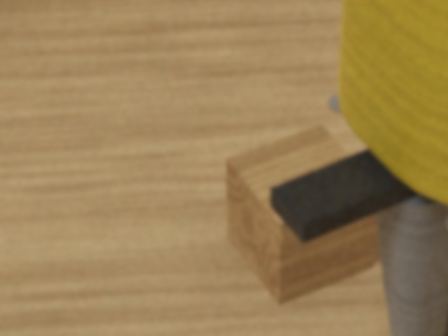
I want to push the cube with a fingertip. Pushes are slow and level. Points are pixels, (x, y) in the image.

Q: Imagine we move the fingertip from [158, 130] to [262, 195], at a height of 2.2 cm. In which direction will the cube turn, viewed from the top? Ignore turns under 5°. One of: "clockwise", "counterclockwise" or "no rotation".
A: counterclockwise
